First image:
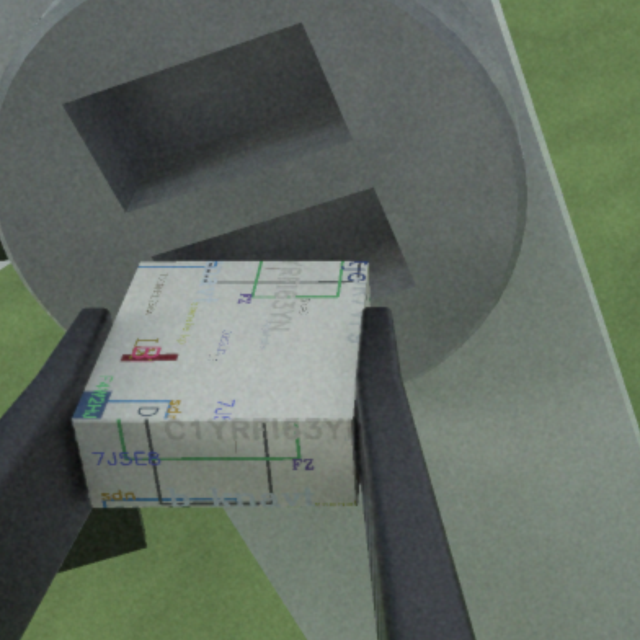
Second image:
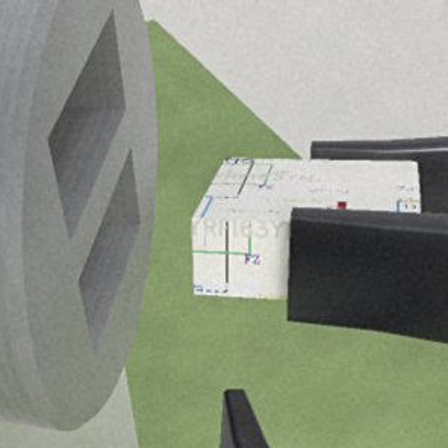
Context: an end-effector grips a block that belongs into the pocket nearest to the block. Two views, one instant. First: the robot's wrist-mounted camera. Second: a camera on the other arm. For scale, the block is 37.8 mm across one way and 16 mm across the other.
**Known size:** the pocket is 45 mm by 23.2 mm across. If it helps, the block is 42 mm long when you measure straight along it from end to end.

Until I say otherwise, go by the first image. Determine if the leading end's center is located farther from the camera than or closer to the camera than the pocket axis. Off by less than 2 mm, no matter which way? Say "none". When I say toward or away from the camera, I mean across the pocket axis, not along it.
closer
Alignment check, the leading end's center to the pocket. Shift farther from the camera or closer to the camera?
farther
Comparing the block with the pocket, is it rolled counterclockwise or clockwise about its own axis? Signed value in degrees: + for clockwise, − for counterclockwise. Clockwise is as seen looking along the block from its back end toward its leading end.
+19
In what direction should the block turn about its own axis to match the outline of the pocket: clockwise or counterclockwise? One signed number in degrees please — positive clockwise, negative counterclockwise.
-19
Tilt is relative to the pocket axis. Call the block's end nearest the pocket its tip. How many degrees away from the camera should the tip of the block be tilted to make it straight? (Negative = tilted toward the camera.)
-2°
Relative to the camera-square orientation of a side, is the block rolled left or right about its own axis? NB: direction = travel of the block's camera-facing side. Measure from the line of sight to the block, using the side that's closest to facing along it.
left
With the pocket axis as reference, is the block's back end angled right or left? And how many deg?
left, 1°
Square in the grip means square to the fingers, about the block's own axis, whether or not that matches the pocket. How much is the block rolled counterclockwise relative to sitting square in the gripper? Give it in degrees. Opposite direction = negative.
0
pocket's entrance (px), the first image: [285, 271]
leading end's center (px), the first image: [258, 300]
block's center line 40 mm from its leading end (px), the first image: [220, 457]
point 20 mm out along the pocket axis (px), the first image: [273, 334]
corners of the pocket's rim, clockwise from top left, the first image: [151, 256], [373, 187], [416, 286], [204, 348]
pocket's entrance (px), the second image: [113, 249]
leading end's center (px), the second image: [209, 221]
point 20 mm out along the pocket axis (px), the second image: [200, 256]
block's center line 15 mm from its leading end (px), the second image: [280, 224]
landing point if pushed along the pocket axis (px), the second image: [109, 214]
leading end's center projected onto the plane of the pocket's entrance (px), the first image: [273, 232]
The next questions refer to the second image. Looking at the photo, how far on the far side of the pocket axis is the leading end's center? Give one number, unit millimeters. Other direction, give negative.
-4.8
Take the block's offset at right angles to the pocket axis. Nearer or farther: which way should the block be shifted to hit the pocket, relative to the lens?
Farther
